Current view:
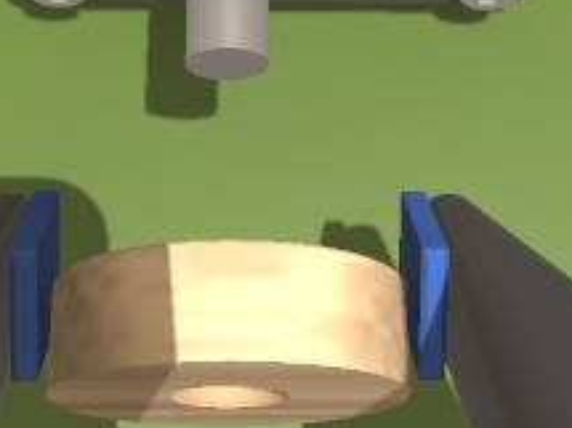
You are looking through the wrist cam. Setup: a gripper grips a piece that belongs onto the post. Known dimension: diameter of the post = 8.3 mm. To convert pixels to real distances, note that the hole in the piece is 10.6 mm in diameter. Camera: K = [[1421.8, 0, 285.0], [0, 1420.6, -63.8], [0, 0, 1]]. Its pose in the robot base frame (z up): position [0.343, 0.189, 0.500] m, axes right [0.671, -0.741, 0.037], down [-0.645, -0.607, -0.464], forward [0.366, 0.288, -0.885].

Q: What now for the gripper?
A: It's lined up and straight, so push it straight on.

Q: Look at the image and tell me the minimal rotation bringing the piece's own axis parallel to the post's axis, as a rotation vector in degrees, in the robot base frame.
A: [0, 0, 0]

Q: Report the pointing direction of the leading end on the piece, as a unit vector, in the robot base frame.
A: [0.73, 0.68, 0.00]

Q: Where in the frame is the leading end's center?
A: (230,287)

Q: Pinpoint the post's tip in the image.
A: (227,64)

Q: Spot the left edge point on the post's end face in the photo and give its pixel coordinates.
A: (185,64)

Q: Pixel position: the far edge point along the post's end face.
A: (227,80)

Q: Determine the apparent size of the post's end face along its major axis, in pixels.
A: 84

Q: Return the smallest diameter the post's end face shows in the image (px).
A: 32

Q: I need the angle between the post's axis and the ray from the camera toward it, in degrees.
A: 67

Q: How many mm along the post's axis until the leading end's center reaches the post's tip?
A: 22 mm

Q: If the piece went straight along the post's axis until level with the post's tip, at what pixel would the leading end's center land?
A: (232,66)
